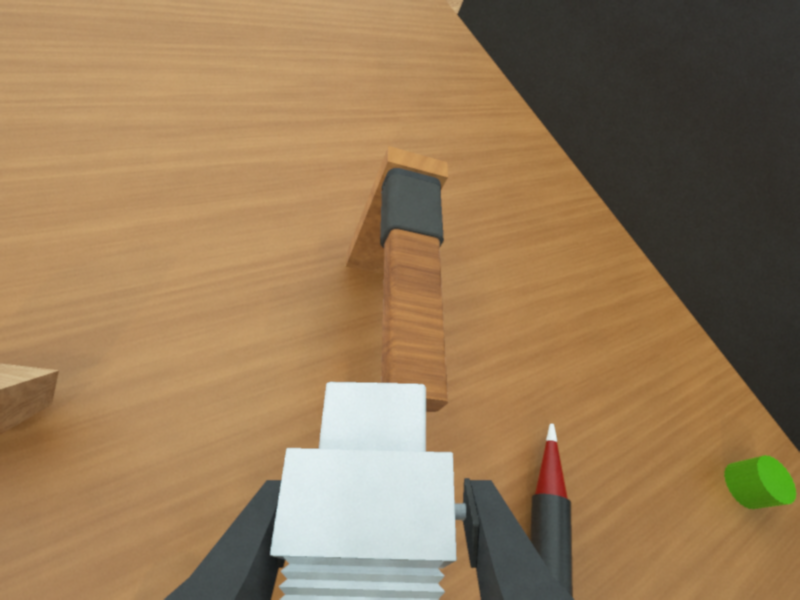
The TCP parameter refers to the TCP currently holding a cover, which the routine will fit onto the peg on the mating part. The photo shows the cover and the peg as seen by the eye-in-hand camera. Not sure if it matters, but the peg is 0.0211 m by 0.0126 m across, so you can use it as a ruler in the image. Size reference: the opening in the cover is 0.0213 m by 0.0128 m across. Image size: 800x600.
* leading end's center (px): (377, 395)
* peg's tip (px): (414, 403)
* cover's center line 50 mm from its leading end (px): (366, 580)
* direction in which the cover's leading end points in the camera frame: [0.03, -0.84, 0.54]
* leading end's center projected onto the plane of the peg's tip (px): (377, 394)
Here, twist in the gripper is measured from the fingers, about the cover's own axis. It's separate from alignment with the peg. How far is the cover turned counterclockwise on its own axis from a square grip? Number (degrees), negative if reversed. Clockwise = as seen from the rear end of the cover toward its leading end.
0
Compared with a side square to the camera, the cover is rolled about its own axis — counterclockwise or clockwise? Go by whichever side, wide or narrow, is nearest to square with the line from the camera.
counterclockwise
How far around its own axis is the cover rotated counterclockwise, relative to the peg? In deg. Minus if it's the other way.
19
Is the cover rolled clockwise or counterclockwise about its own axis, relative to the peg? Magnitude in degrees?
counterclockwise, 19 deg
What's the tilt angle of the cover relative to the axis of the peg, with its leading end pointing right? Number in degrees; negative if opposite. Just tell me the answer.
1
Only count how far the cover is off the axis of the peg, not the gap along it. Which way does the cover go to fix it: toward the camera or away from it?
Away from the camera, 8.9 mm.
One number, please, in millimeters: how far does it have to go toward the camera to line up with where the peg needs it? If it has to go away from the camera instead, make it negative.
-8.9 mm
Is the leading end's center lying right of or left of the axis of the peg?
left
